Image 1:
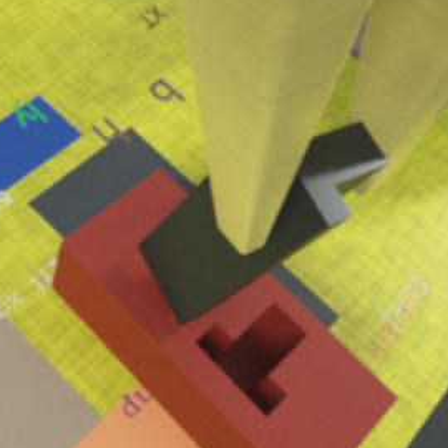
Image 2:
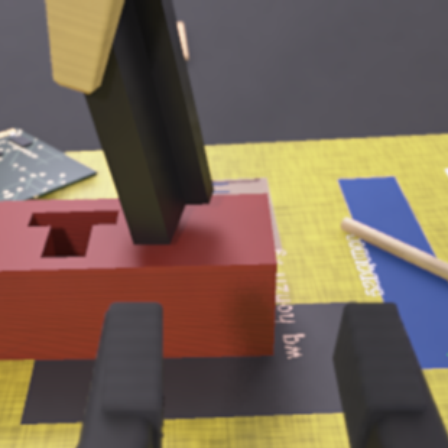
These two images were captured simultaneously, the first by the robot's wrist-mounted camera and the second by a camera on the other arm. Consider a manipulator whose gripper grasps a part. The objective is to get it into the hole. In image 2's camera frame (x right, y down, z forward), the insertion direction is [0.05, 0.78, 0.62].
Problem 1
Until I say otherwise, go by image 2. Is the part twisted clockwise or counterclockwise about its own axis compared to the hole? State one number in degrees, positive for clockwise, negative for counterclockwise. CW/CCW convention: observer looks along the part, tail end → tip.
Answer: 14

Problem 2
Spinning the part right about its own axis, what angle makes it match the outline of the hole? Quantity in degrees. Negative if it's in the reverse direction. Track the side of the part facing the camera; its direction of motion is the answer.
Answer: 14

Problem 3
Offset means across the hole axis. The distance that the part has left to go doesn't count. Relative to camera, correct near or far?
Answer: Far

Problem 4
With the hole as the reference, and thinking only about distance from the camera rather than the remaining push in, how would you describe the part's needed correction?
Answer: Further from the camera

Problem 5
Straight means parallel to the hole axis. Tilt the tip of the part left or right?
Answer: Left

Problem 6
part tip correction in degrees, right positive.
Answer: -11

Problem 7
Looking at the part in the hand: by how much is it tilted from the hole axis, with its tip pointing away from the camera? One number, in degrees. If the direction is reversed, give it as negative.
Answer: 5

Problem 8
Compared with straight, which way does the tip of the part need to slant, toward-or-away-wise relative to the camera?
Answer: Toward the camera
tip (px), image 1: [193, 270]
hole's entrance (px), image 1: [261, 347]
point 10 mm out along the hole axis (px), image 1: [276, 333]
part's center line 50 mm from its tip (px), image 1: [309, 178]
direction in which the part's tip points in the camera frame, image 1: [-0.38, 0.42, 0.82]
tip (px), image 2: [163, 217]
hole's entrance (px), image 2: [69, 233]
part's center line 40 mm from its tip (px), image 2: [121, 71]
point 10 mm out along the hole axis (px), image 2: [64, 198]
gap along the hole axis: 3.7 mm
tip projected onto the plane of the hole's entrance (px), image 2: [164, 230]
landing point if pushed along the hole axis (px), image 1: [189, 276]
